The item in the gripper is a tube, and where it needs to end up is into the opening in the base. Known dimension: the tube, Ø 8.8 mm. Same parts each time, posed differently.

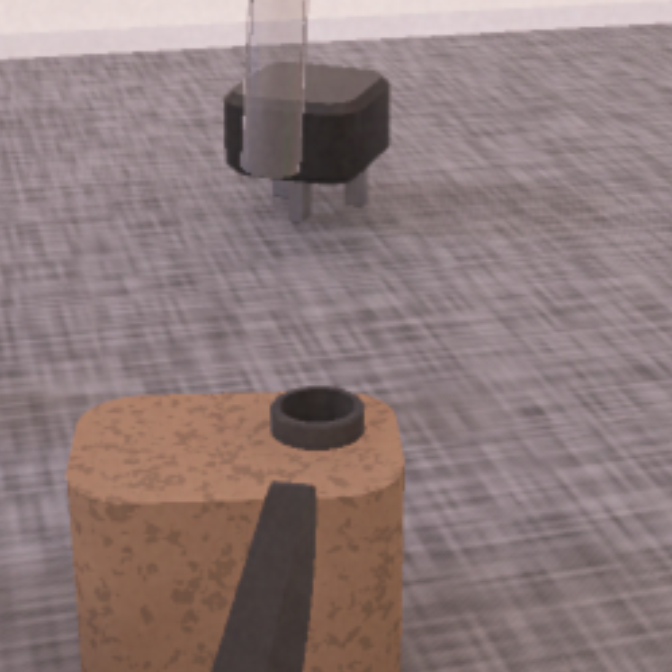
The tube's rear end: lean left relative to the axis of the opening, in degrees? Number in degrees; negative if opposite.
-3.5
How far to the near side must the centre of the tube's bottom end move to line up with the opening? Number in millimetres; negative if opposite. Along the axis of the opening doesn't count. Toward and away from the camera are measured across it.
+7.7
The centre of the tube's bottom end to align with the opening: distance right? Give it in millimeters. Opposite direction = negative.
+6.7
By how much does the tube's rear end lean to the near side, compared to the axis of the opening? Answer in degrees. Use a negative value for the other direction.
+4.1
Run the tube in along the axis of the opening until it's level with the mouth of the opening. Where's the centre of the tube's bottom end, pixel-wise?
(274, 384)

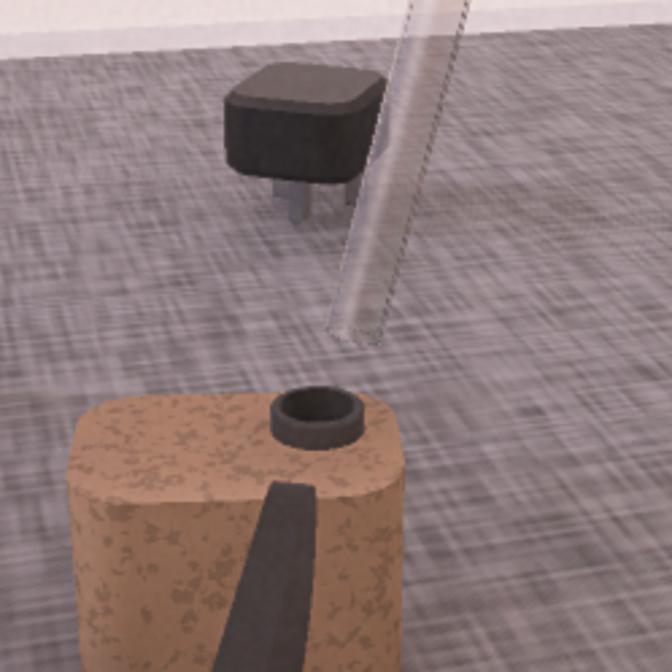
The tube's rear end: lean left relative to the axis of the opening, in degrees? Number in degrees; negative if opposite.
-14.1
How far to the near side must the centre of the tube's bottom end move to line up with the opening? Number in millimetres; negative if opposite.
-1.6
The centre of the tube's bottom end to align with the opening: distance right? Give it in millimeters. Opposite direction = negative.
-5.4
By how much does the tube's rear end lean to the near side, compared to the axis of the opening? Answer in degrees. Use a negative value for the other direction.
-10.3
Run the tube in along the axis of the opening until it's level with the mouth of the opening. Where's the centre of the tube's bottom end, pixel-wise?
(352, 409)

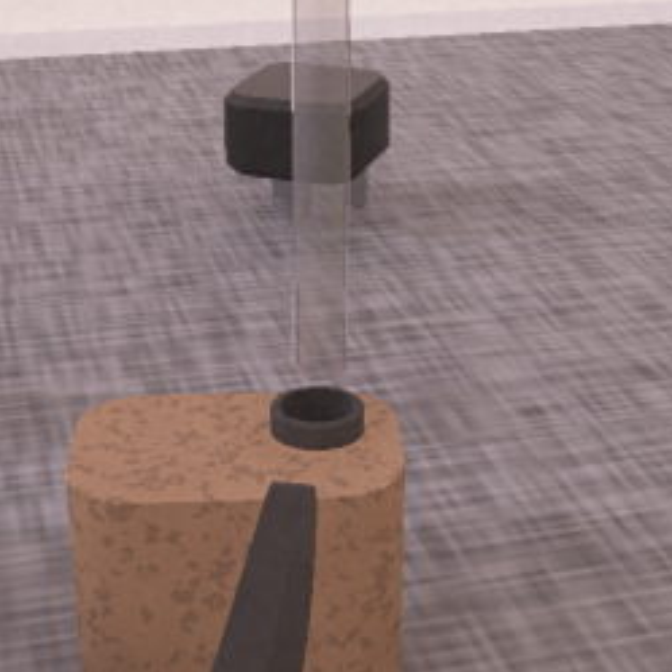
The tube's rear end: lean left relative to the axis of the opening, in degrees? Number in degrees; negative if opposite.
-0.4
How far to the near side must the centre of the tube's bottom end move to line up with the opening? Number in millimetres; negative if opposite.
+13.0
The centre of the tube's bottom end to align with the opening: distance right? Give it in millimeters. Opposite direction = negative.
-0.5
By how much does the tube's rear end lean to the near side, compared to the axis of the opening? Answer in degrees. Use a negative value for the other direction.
+3.5
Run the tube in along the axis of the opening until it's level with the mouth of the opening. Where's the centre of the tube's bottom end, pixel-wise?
(320, 370)
